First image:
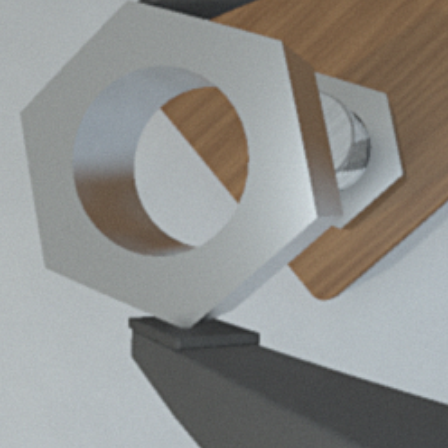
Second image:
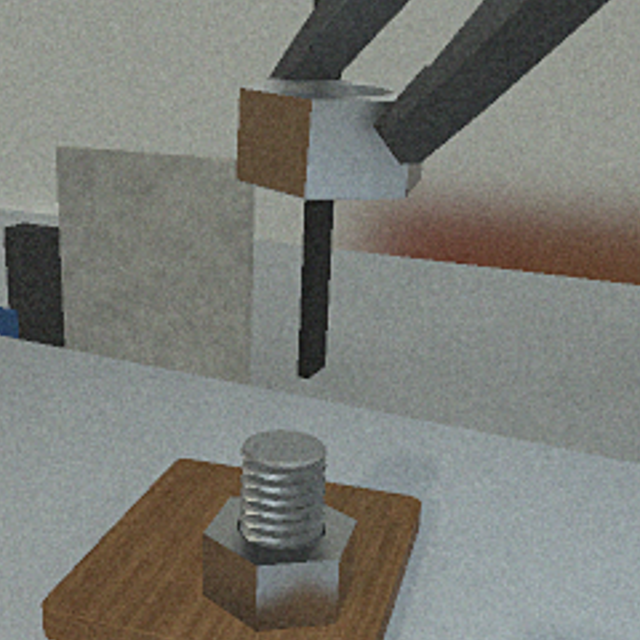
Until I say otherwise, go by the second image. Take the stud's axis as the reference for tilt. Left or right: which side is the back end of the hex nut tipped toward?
Right
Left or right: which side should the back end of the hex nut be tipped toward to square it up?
Left
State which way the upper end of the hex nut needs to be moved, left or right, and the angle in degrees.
Left, 2 degrees
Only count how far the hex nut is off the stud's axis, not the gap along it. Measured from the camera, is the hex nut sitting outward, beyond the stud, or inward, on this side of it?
Inward
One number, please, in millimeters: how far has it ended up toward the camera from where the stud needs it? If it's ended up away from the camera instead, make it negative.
+13 mm
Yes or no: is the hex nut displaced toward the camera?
Yes
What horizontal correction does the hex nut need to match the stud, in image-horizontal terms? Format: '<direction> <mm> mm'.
left 8 mm
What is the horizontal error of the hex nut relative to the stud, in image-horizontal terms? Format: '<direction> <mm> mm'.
right 8 mm
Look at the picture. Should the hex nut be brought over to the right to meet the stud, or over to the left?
left
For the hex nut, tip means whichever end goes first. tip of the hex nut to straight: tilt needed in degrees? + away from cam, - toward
-3°
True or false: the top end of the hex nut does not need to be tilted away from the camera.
False
